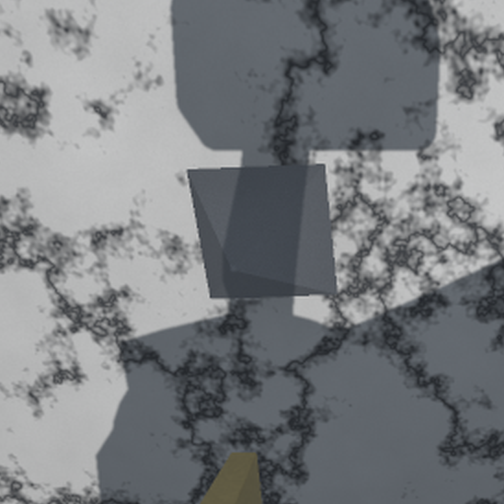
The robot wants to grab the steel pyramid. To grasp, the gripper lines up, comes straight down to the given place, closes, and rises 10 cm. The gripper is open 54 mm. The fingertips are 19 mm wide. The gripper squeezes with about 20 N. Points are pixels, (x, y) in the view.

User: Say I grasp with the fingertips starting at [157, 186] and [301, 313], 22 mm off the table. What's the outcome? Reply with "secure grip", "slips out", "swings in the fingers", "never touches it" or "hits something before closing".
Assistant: slips out
